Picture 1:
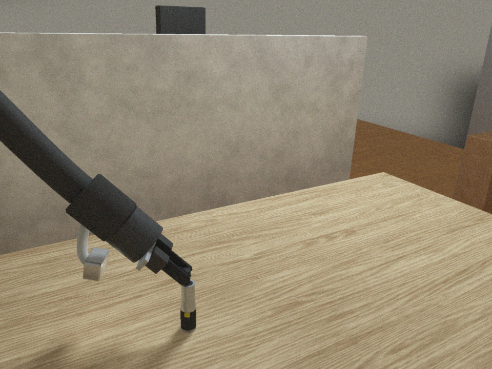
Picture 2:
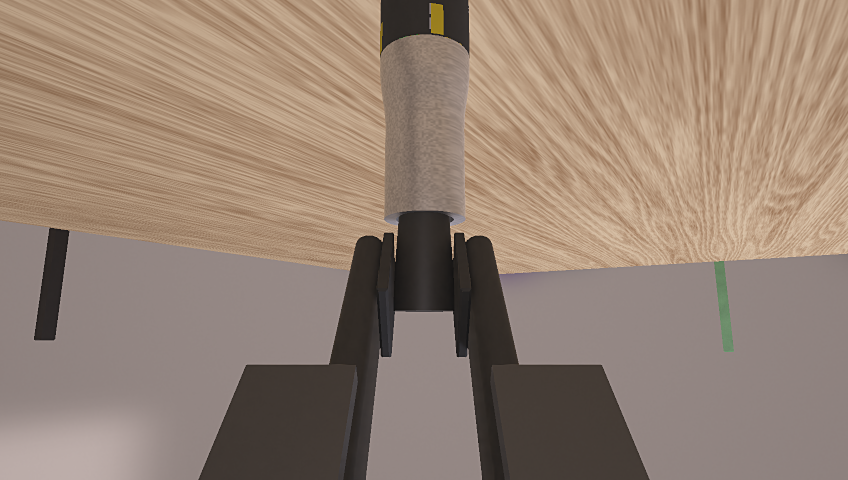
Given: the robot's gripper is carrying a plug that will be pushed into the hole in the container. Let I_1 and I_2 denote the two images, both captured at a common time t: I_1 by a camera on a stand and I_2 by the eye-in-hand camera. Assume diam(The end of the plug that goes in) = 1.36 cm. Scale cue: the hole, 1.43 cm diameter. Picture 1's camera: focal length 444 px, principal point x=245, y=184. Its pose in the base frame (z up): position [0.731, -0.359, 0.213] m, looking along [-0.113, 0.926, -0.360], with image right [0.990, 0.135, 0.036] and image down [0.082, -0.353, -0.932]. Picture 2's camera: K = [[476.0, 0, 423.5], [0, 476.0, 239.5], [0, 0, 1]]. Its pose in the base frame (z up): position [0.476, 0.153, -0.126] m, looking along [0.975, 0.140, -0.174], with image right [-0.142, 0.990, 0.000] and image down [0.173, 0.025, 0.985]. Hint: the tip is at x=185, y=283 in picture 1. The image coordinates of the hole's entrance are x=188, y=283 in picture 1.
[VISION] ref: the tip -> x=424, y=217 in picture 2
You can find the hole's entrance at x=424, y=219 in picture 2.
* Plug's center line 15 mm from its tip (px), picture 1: x=185, y=274
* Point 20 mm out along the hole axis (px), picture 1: x=187, y=271
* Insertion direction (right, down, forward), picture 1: [-0.04, 0.93, 0.36]
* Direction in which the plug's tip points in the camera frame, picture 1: [-0.04, 0.93, 0.36]
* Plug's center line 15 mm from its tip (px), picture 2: x=424, y=280
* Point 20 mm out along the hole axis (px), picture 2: x=424, y=301
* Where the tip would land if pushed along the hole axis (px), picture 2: x=424, y=217
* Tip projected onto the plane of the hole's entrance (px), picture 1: x=185, y=283
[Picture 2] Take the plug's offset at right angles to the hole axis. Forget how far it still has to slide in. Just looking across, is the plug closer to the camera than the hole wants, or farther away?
closer
